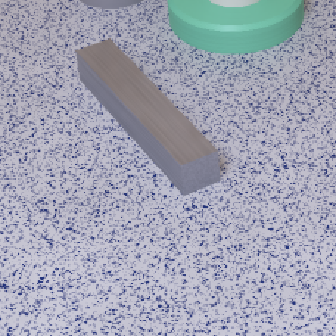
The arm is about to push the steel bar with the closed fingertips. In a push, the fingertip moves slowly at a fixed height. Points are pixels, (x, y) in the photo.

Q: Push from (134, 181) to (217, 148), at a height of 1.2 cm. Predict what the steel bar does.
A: It slides, and turns counterclockwise by about 30° (seen from above).

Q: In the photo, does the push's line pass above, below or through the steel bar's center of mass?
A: Below it

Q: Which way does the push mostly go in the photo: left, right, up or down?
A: right
